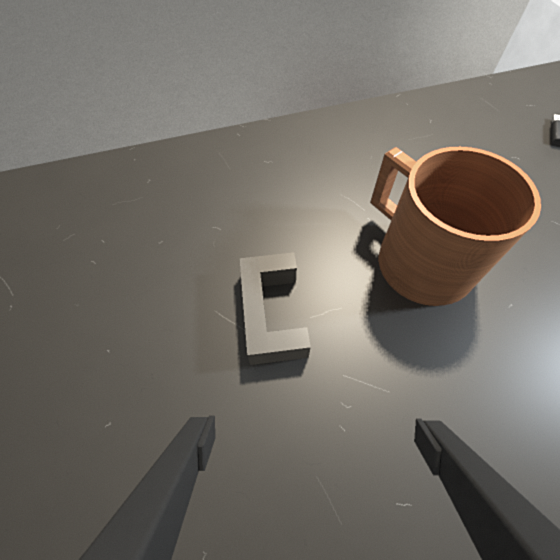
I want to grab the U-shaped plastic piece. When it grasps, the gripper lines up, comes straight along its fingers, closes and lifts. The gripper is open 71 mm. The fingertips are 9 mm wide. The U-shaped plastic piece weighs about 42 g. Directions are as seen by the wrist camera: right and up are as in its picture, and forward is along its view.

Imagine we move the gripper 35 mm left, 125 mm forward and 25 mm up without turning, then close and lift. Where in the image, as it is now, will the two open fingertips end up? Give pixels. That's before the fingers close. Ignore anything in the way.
[197, 319] and [297, 320]

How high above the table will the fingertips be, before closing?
25 mm

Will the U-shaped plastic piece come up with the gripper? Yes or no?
No

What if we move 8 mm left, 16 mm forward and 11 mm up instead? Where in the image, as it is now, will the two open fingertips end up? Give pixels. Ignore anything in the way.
[203, 381] and [380, 384]

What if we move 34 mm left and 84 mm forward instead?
[184, 368] and [303, 369]

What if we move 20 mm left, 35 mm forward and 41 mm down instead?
[185, 483] and [340, 486]

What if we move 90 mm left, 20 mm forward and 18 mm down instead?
[8, 449] and [178, 452]

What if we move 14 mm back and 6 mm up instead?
[207, 424] and [430, 428]

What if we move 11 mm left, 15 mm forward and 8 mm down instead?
[193, 432] and [371, 435]

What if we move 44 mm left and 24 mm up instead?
[93, 360] and [290, 363]

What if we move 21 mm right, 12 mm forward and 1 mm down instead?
[275, 416] and [457, 419]
